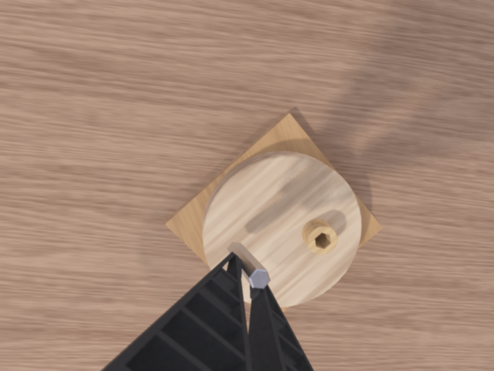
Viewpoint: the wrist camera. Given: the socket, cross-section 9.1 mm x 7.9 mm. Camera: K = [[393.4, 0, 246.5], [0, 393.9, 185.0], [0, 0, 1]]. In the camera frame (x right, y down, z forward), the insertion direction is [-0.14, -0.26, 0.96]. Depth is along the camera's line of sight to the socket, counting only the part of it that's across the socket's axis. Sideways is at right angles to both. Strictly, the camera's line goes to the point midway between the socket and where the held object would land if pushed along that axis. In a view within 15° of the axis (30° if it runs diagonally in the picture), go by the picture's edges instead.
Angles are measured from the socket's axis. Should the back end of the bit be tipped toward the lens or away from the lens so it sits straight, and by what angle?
Away from the lens, 6°
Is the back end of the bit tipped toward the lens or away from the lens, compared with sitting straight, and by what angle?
Toward the lens, 6°
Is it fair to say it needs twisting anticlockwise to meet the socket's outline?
No
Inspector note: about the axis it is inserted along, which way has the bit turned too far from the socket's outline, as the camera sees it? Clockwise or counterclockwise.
counterclockwise
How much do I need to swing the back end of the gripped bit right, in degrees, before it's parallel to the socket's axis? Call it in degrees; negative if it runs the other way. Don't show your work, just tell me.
-9
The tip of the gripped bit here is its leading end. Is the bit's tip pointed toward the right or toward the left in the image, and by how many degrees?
Toward the left, 9°
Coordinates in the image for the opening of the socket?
(322, 240)
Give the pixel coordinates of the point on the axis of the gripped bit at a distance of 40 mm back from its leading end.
(256, 275)
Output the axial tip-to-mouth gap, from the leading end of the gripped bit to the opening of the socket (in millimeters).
2 mm
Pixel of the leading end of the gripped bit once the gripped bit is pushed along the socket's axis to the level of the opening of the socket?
(234, 247)
